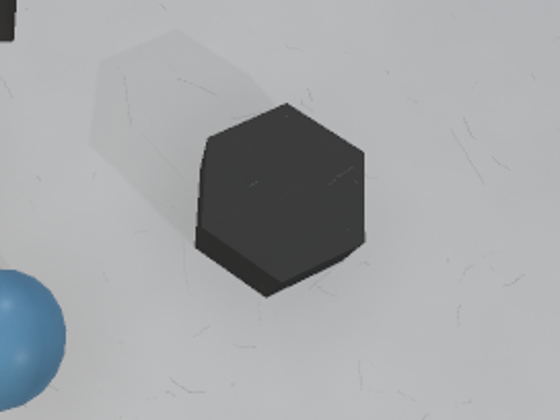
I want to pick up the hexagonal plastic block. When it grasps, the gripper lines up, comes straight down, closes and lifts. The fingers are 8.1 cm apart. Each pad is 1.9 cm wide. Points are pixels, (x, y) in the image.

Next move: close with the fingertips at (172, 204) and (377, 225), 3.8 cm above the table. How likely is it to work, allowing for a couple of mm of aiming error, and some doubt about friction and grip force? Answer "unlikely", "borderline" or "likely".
likely
